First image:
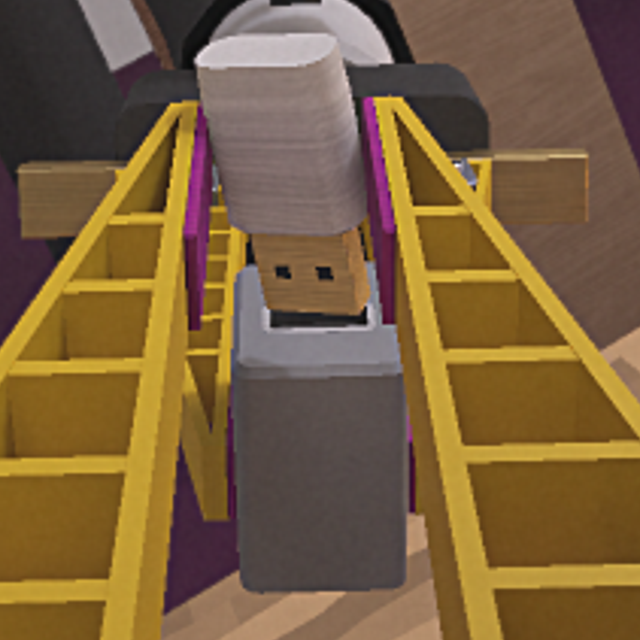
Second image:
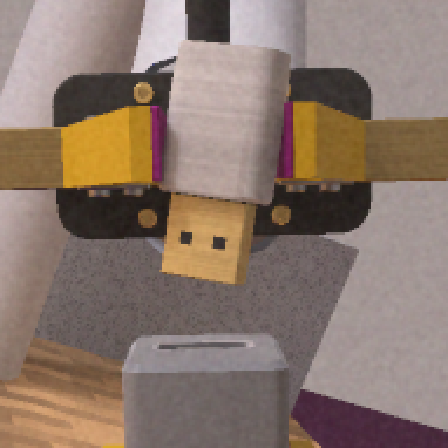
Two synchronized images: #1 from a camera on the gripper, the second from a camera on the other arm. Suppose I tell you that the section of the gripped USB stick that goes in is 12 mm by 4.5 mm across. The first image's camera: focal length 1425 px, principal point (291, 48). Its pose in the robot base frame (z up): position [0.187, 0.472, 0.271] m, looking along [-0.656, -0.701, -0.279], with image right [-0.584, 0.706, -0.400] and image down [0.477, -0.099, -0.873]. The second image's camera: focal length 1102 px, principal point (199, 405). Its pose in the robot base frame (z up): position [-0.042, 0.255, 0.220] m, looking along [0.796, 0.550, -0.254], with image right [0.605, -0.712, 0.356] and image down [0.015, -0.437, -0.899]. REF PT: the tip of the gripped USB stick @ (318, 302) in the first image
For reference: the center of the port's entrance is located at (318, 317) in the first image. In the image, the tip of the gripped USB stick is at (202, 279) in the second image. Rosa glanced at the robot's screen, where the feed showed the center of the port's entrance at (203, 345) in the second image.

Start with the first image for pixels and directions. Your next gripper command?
Tilt the gripped USB stick's rear end 9.3° right, pivoting on its leading end. Turn it 22.2° counterclockwise, as seen from its rear end. Shift the gripped USB stick 10 mm farther from the camera. Then guide it straight in.
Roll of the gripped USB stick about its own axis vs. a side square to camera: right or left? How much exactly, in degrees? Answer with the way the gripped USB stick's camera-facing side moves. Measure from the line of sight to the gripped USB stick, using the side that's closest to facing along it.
Left, 26.8°
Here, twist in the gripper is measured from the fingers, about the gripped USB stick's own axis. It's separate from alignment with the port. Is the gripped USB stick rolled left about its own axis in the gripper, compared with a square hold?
Yes
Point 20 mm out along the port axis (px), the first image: (315, 176)
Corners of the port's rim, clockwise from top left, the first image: (269, 308), (366, 305), (368, 326), (269, 329)
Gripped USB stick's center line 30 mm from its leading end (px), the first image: (270, 76)
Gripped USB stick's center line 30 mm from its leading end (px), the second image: (231, 71)
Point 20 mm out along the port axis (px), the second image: (199, 201)
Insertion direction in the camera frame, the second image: [0.02, 0.98, 0.21]
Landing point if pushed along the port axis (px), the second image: (204, 335)
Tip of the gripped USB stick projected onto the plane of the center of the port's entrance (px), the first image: (320, 362)
